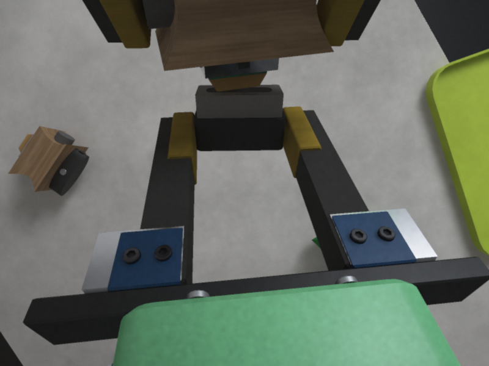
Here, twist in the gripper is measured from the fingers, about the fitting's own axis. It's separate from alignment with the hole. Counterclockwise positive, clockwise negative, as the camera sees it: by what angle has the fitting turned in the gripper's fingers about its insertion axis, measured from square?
15°
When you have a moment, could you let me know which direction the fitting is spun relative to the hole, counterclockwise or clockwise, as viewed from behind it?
Counterclockwise
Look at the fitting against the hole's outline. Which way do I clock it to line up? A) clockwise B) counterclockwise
A
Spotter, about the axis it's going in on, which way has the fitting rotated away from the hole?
Counterclockwise
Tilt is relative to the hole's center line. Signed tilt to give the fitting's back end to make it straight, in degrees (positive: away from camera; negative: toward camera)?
+10°
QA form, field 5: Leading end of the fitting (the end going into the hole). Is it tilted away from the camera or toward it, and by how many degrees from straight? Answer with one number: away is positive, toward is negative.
10°
